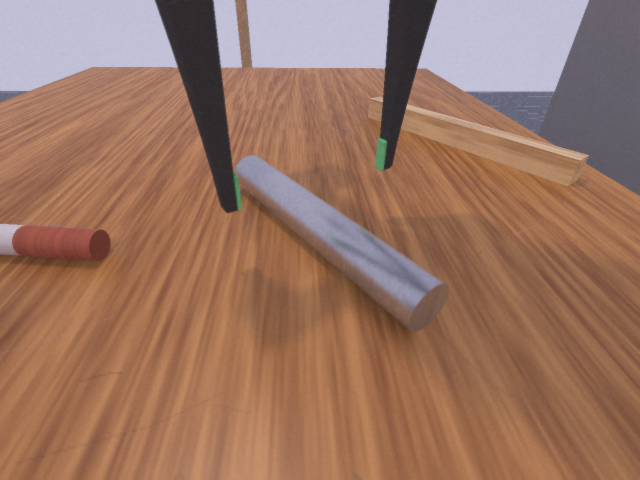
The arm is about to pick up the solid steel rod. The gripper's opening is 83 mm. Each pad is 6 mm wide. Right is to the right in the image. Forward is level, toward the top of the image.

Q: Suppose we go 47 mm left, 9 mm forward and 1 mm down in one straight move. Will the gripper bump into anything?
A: No.
